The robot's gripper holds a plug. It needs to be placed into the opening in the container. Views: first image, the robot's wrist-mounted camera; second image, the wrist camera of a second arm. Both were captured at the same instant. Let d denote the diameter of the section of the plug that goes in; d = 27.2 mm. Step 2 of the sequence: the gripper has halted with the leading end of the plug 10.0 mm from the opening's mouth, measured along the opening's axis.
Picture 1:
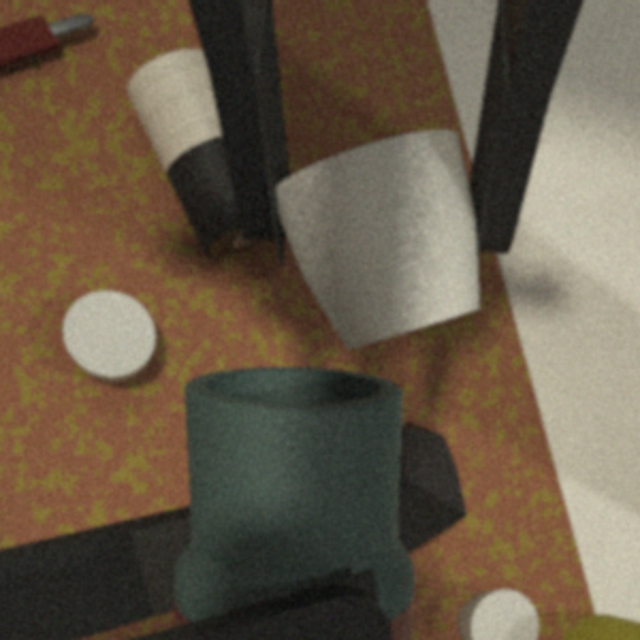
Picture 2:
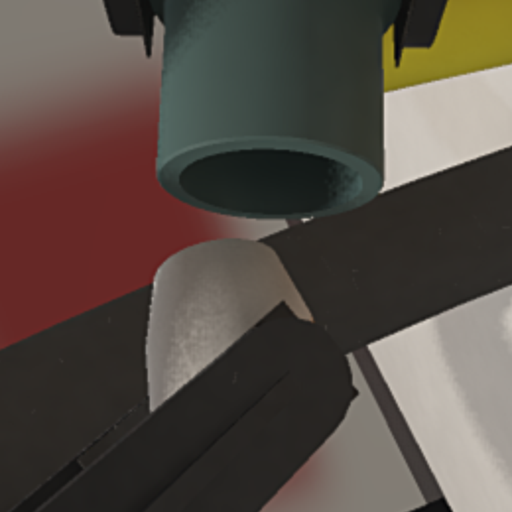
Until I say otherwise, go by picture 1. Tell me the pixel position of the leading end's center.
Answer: x=413, y=329
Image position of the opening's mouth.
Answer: x=295, y=385
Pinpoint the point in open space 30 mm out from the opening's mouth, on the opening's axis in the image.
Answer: x=294, y=183
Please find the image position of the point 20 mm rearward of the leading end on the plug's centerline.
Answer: x=373, y=197
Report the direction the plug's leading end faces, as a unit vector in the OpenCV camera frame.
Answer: [0.29, 0.93, 0.22]
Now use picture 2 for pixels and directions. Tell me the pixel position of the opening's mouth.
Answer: x=271, y=185
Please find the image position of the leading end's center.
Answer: x=217, y=273
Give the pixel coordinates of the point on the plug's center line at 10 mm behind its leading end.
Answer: x=228, y=325
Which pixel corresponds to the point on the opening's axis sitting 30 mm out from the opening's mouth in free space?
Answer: x=267, y=383
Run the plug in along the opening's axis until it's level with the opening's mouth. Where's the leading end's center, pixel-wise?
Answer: x=219, y=217
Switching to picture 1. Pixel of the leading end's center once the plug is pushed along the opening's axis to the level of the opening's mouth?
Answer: x=410, y=393
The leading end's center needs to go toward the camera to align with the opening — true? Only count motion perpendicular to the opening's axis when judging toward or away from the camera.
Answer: No
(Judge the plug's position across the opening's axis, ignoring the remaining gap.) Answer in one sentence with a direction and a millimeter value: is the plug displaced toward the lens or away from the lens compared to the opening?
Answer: It is displaced 3.6 mm toward the lens.
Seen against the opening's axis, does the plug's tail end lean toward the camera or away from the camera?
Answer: Away
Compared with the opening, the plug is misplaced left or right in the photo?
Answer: Right
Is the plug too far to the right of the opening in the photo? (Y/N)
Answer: Y
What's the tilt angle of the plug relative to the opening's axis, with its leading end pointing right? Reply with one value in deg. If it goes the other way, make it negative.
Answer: 19
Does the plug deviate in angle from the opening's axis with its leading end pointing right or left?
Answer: Right
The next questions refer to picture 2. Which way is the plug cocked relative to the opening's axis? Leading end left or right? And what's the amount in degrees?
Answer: Left, 12 deg
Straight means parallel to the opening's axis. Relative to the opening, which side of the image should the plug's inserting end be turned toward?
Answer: Right
